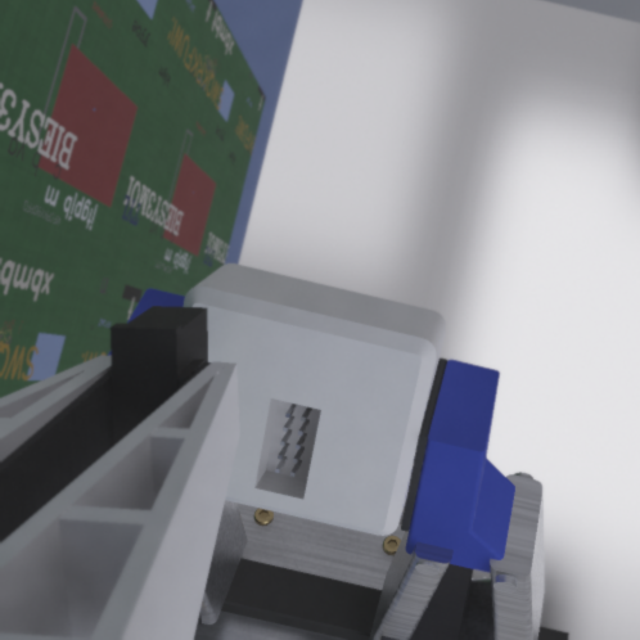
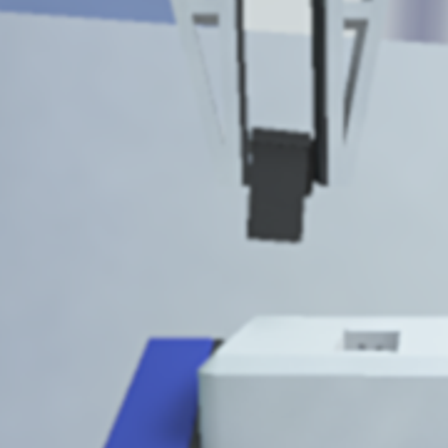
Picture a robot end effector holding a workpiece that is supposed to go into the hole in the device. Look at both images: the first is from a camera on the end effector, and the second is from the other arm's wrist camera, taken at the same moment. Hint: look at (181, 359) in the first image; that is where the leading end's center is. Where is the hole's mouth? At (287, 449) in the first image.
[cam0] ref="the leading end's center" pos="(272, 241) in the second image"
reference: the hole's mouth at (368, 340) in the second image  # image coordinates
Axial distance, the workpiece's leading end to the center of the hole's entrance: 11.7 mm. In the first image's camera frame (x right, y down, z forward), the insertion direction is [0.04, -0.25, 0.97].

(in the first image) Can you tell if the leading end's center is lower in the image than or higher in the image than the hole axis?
higher

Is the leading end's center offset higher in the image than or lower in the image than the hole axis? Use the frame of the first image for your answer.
higher

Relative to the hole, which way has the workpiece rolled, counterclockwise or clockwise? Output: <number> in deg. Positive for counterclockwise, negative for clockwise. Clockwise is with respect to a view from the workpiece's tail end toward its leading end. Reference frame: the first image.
+10.7

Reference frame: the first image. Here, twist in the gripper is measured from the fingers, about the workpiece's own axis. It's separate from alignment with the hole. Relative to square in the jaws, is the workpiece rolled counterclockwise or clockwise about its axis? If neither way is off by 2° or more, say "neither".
neither

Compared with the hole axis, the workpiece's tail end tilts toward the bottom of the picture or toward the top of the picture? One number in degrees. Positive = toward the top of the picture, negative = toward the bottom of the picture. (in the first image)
+4.3

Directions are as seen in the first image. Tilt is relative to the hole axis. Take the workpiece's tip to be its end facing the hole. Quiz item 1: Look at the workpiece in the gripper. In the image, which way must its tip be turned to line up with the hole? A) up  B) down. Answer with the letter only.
A

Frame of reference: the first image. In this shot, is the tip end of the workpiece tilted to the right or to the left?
It's tilted to the left.

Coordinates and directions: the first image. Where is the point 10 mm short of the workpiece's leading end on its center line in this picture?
(158, 381)

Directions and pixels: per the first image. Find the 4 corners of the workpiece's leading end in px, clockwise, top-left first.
(153, 305), (208, 307), (209, 412), (156, 411)

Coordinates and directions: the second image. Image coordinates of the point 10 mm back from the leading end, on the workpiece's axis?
(276, 171)

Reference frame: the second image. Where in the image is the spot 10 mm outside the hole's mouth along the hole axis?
(368, 264)

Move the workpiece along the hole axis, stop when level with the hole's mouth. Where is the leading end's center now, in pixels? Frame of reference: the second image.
(275, 320)

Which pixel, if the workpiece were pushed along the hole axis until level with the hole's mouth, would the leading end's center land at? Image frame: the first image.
(211, 332)

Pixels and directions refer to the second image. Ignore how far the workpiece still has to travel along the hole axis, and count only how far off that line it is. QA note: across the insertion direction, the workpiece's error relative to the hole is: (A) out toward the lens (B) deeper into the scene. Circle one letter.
B
